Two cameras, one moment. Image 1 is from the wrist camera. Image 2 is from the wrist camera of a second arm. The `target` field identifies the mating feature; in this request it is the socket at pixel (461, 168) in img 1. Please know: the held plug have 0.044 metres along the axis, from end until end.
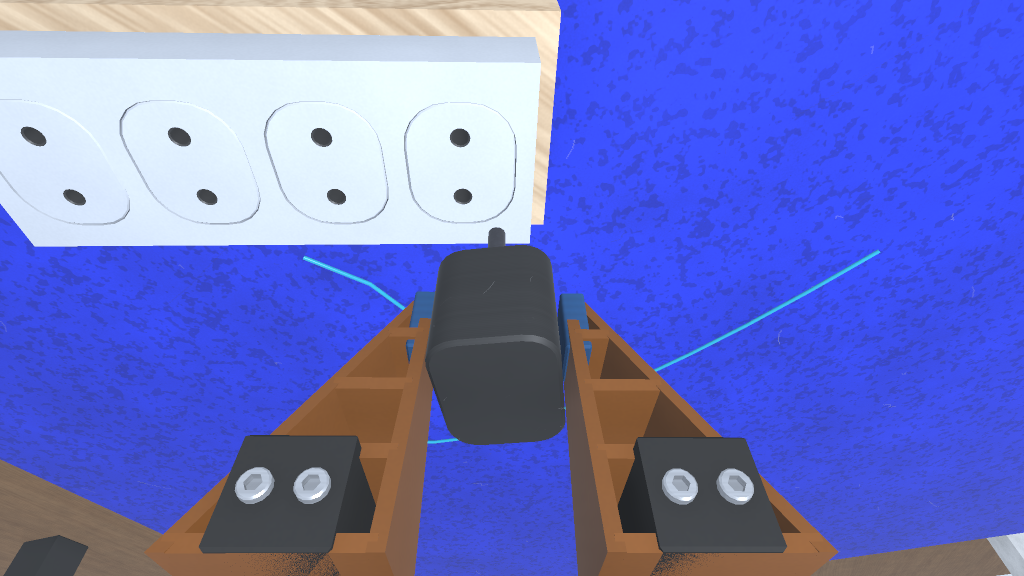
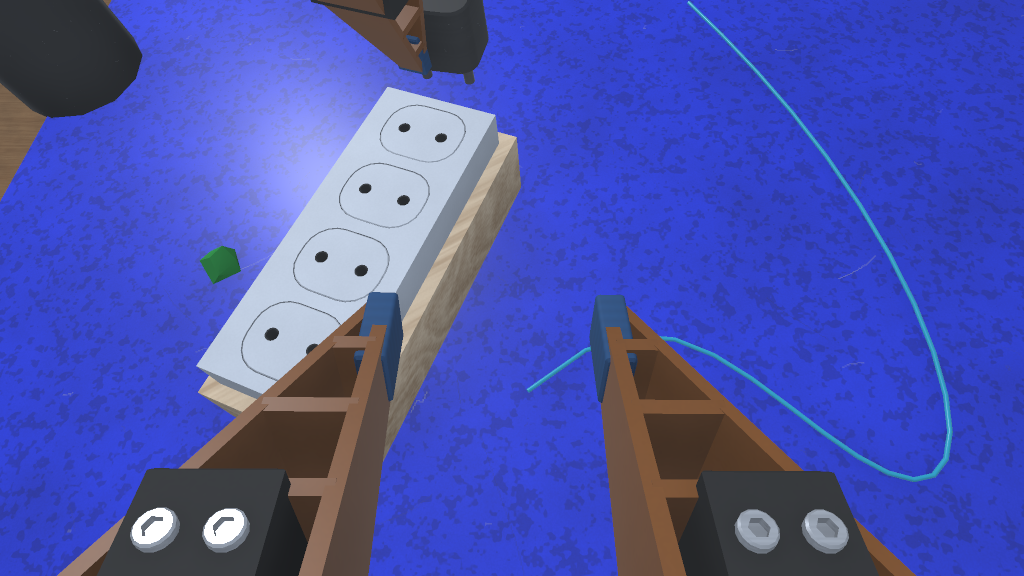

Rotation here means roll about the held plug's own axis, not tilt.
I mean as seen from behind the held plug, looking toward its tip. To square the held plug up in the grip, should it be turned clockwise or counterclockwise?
clockwise

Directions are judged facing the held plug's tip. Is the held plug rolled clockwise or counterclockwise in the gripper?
clockwise
